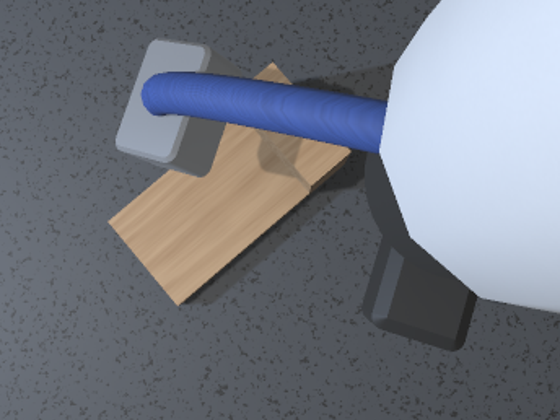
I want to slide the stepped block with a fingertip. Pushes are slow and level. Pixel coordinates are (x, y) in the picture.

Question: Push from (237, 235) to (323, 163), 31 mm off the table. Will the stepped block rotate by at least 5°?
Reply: Yes
